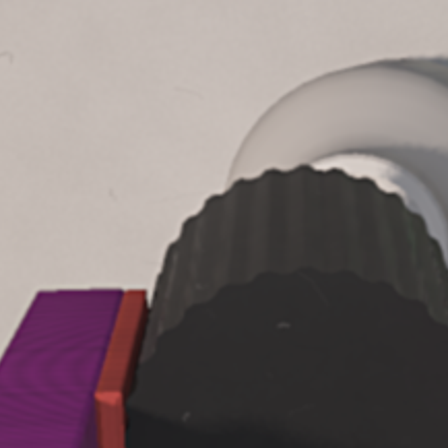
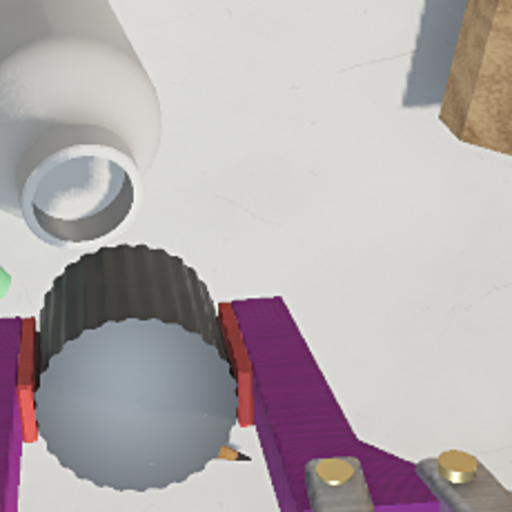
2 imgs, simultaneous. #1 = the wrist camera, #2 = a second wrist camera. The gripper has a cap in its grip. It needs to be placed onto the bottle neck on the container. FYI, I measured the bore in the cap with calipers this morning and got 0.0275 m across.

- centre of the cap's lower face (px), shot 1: (304, 306)
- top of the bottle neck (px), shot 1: (353, 253)
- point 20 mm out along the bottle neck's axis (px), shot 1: (333, 280)
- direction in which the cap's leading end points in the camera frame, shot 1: [-0.08, -0.25, 0.96]
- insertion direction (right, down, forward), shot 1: [0.08, -0.03, 1.00]
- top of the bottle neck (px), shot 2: (83, 200)
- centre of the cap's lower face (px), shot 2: (127, 323)
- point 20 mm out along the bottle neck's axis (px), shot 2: (102, 255)
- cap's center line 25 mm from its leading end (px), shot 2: (135, 400)
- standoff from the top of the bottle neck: 40 mm
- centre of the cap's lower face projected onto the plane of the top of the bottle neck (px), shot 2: (85, 203)
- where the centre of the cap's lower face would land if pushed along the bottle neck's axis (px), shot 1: (349, 246)

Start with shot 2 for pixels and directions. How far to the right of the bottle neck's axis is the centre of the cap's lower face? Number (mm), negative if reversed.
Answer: 0

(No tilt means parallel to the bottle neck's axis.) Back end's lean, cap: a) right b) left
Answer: b

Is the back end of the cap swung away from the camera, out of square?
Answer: No

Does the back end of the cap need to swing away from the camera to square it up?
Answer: Yes

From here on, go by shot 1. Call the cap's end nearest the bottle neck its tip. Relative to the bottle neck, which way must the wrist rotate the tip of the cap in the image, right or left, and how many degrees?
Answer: Right, 9.0 degrees

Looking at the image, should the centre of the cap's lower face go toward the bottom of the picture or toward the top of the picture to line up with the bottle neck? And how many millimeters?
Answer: down, 1 mm
